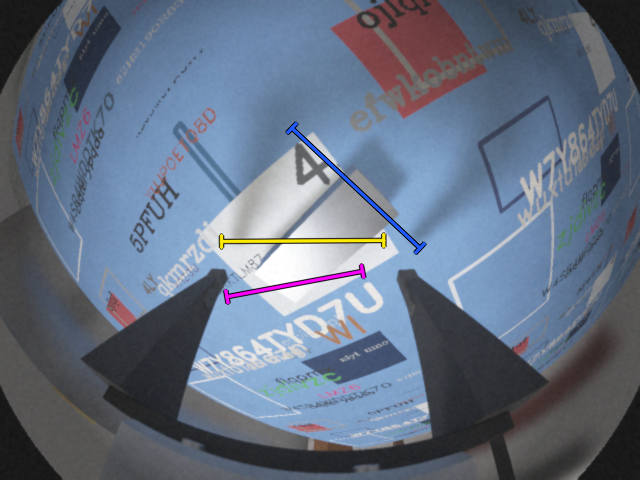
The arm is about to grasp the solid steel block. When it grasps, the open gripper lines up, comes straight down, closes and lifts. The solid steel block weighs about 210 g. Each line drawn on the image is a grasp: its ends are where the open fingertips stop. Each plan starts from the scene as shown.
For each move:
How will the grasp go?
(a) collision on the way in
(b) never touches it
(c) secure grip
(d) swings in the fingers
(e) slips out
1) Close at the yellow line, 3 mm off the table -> c
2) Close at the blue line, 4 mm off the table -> c
